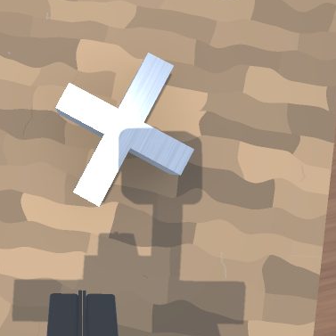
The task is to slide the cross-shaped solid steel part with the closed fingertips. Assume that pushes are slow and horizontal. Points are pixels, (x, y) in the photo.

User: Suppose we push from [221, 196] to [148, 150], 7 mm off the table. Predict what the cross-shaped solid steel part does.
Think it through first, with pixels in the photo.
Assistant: In the photo, it goes mostly left.
The center of mass is at [121, 130].
The push's line passes through the center of mass.
Pushing left, through the center of mass, slides it with almost no turn.
Answer: It slides along with almost no turn.
